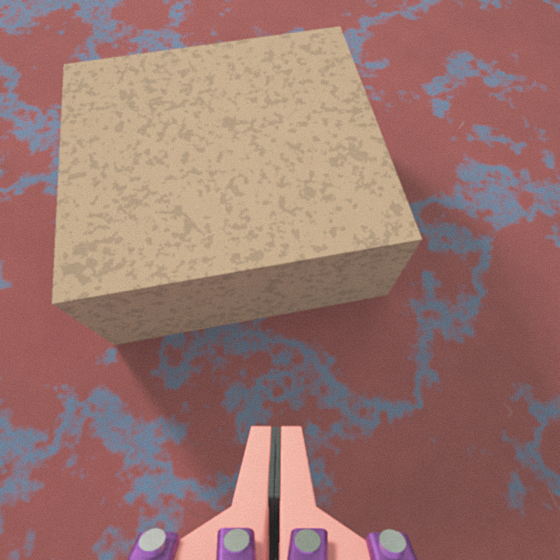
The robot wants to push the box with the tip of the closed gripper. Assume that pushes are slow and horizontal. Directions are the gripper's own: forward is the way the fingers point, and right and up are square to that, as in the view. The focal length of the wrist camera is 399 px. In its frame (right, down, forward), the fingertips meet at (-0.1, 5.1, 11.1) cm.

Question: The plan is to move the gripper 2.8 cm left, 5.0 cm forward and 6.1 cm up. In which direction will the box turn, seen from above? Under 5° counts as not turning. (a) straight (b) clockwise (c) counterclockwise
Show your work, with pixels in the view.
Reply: The push goes from (276, 462) to (201, 221).
In the view, it goes mostly up.
The center of mass is at (229, 182). Projected to the push's height, it's at (225, 163).
The push's line passes left of the center of mass.
Pushing up, left of the center of mass, turns it clockwise.
Answer: b

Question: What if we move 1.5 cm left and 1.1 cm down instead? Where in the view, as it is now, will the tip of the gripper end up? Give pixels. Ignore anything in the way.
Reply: (225, 494)

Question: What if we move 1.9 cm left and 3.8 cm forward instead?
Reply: (226, 389)

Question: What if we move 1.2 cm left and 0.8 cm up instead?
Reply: (232, 437)

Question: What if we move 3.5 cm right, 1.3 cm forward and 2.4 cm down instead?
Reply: (386, 496)

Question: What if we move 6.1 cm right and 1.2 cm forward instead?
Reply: (476, 434)
